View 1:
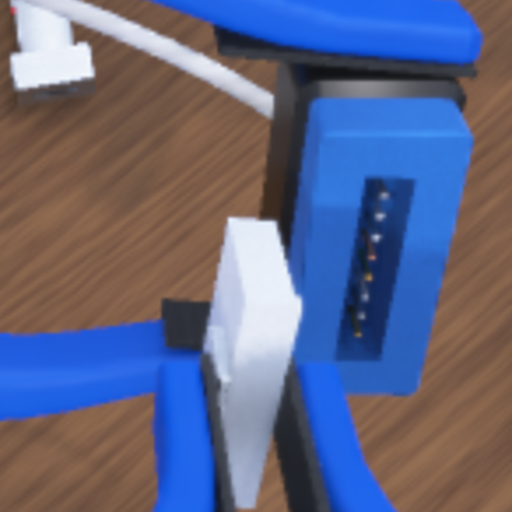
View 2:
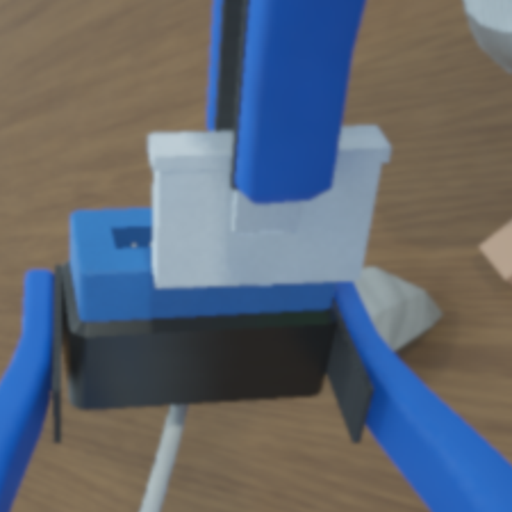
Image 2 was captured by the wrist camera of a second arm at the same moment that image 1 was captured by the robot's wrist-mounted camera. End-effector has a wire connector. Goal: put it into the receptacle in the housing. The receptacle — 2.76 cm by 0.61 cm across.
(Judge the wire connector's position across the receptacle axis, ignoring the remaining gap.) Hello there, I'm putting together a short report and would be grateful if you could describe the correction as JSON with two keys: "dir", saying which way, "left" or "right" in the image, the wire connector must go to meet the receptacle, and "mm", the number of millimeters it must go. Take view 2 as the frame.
{"dir": "left", "mm": 8.2}
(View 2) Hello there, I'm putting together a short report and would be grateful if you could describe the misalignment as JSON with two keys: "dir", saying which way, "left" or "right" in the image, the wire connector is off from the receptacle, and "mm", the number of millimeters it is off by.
{"dir": "right", "mm": 8.2}
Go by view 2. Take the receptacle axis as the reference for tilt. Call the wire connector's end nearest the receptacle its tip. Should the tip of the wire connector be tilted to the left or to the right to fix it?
The tip should be tilted to the left.
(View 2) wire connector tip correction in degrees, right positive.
-2
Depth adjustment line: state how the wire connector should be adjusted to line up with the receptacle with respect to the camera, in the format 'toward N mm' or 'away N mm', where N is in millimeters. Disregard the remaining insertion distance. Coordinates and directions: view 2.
away 16.1 mm
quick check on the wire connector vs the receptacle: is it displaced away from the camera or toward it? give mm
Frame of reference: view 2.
toward the camera, 16.1 mm
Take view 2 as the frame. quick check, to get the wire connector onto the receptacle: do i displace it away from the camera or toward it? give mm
away from the camera, 16.1 mm
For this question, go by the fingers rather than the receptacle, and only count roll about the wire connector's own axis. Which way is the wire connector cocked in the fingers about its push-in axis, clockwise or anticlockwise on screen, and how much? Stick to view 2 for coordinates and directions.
clockwise, 5°
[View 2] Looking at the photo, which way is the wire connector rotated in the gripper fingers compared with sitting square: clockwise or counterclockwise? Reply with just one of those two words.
clockwise
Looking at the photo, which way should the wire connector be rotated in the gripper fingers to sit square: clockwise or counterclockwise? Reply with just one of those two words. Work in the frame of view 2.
counterclockwise
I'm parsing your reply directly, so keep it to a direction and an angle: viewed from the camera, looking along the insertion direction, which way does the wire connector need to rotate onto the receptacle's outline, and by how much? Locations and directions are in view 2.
counterclockwise 5°
